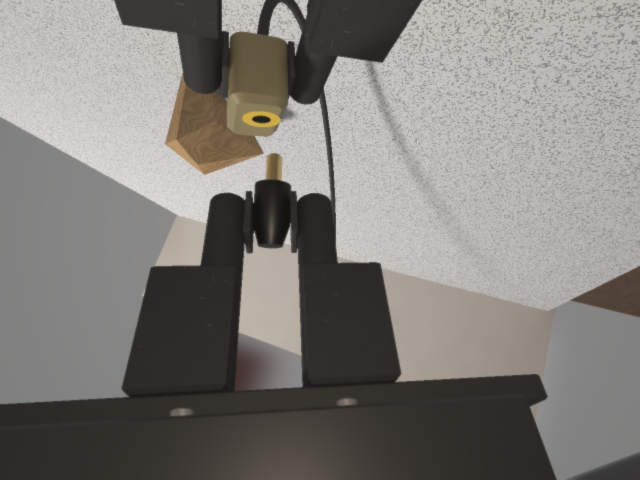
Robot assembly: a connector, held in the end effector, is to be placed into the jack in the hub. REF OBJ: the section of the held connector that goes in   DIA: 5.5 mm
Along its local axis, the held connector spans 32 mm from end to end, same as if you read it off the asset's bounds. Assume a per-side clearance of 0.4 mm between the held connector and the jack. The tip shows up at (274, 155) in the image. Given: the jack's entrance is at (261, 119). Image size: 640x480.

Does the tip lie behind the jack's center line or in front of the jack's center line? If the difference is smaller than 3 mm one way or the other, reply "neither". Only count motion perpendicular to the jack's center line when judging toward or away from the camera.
behind
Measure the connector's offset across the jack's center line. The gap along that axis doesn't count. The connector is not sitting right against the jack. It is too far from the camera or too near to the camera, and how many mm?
Too far from the camera, by 8 mm.
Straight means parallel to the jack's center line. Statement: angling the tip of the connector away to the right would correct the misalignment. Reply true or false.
false
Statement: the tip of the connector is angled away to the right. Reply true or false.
true
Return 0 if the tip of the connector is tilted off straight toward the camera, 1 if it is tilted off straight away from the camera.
1
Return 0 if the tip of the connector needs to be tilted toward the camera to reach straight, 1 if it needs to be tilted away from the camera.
0
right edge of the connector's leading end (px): (280, 155)
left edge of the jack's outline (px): (251, 119)
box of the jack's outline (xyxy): [251, 115, 271, 123]
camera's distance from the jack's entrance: 12.9 cm
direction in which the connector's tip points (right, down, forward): [0.01, -0.98, 0.21]
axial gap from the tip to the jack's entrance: 9 mm
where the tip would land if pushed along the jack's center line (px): (274, 129)
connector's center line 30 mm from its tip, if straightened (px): (275, 242)
